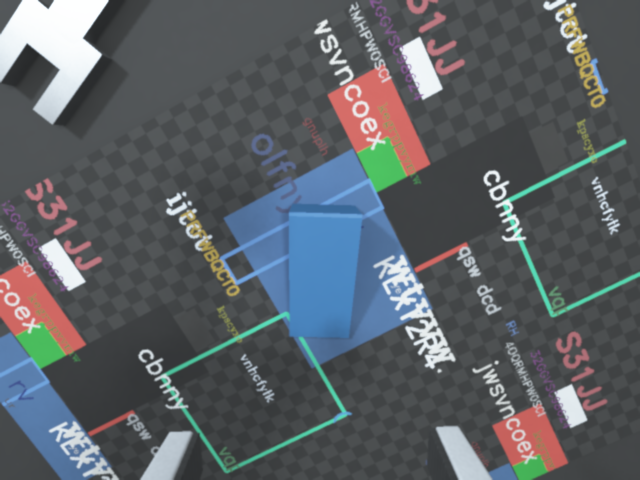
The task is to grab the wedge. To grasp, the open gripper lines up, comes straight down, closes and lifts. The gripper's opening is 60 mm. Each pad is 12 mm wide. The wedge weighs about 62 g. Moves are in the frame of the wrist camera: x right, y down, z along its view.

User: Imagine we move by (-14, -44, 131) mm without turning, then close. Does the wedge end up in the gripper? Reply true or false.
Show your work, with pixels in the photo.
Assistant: Open fingertips: (241, 259) and (344, 258)
Their height above the table: 19 mm
Way in: a finger hits the wedge at (358, 252).
Answer: false

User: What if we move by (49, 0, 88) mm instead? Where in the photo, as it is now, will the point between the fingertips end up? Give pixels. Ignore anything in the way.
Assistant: (419, 355)

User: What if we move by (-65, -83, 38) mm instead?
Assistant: (135, 162)

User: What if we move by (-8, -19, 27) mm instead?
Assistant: (290, 349)

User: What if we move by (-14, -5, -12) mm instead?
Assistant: (255, 454)

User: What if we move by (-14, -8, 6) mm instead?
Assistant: (267, 407)

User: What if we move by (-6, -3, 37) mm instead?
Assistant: (300, 389)
